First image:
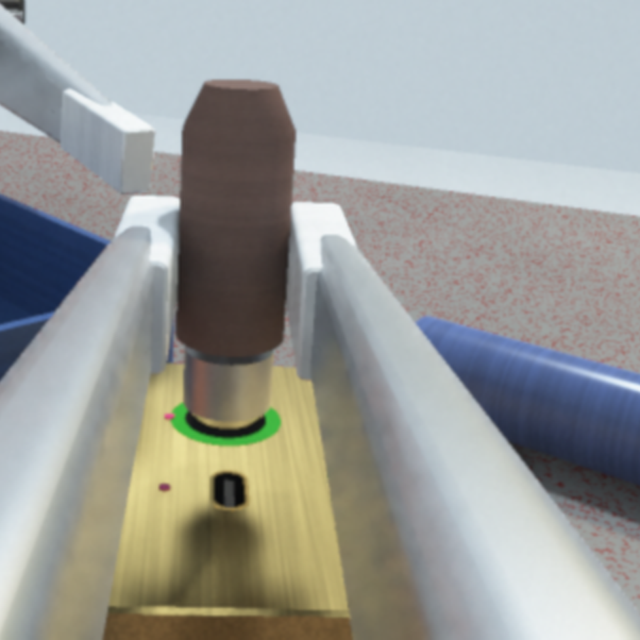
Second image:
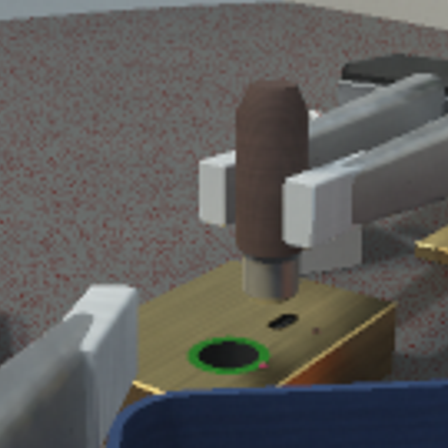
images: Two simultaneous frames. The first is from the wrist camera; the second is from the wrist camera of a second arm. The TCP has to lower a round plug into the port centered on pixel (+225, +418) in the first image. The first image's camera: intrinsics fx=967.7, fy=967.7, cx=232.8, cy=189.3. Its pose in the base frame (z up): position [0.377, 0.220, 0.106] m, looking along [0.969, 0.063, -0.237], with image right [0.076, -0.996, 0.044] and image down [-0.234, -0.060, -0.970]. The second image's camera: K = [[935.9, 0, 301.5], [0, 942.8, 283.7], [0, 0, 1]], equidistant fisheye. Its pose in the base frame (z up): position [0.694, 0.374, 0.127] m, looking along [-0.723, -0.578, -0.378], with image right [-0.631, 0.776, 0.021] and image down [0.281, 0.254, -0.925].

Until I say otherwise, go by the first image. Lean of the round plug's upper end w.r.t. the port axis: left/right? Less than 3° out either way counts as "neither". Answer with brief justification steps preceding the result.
Tip at (226, 413)
50 mm back along its center line: (239, 116)
If it were straight, that would be at (239, 116)
The difference has a component of 0.0 px right
At about 6.48 px/mm, that's 0.0 / 6.48 = 0.0 mm
Its upper end leans asin(0.0 / 50) = 0° that way
Final answer: neither

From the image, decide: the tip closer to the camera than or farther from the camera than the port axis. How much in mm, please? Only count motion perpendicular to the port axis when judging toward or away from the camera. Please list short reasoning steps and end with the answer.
The first image: tip at (226, 413), port at (225, 418)
The second image: tip at (270, 296), port at (228, 354)
Let g be the gap along the axis, d the offset away from the first image's camera, and s the offset to the right in the first image
s ≈ 0.1 mm
In the first image it looks 0.9 mm out along the axis: 0.89 g + 0.45 d = 0.9
In the second image it looks 14.9 mm out along the axis: 0.89 g - 0.34 d + 0.29 s = 14.9
Solving: g = 10.0 mm, d = -17.7 mm
Final answer: 17.7 mm closer
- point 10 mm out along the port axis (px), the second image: (228, 318)
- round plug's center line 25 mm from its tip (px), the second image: (271, 203)
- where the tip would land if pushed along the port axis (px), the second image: (270, 331)
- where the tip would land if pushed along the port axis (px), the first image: (223, 466)
